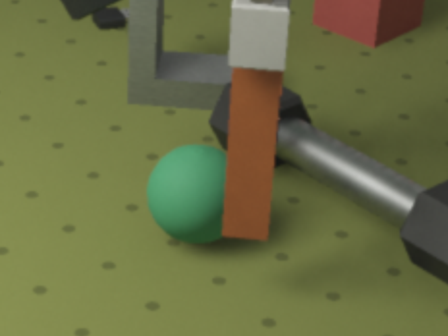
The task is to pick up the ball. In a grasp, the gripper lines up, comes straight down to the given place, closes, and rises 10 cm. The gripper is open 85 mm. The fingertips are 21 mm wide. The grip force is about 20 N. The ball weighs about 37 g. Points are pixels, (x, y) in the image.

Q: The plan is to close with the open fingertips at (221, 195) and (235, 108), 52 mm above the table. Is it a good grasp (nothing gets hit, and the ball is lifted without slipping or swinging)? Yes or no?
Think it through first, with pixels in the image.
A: Way in: clear.
Between the pads: nothing. They close 4 mm short of it.
Answer: No
